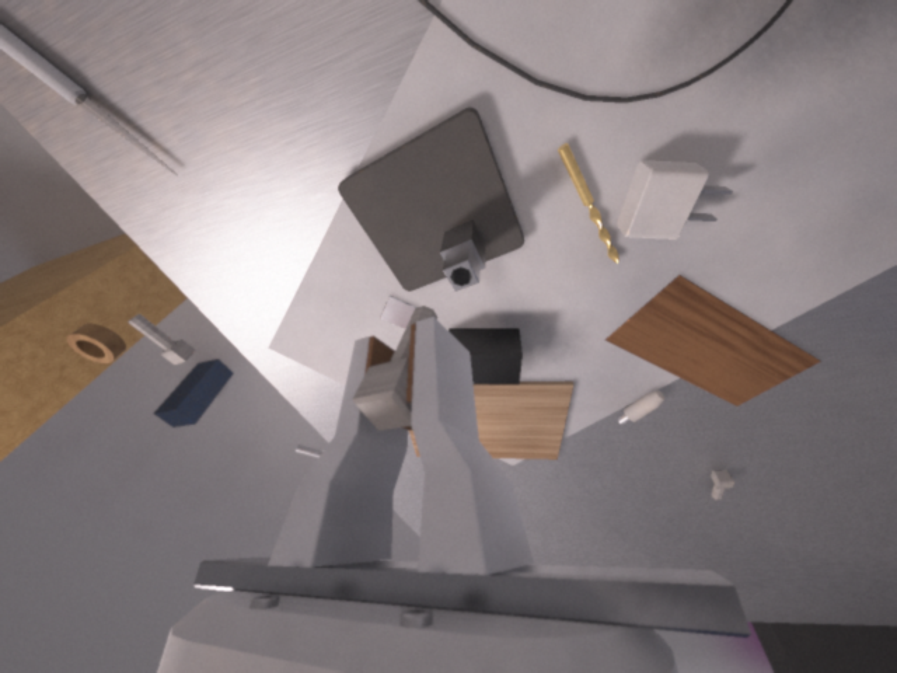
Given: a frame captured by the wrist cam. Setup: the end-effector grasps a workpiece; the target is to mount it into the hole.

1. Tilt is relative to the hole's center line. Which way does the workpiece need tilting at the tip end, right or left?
Left
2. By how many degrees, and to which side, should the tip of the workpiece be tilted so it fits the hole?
6° to the left
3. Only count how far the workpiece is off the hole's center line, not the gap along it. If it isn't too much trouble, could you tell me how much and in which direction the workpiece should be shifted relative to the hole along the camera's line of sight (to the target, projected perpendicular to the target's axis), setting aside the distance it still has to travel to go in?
8.0 mm away from the camera
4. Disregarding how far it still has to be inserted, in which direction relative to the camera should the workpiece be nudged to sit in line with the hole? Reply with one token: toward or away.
away
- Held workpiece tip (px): (425,316)
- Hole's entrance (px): (461,276)
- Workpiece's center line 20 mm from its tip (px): (409,354)
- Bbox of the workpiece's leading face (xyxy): [413, 305, 437, 326]
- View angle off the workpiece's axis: 38°
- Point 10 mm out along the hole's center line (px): (460,289)
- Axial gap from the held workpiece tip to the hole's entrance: 0.0422 m
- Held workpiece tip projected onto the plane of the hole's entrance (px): (438,256)
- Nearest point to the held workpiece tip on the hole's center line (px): (454,338)
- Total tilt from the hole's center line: 6°
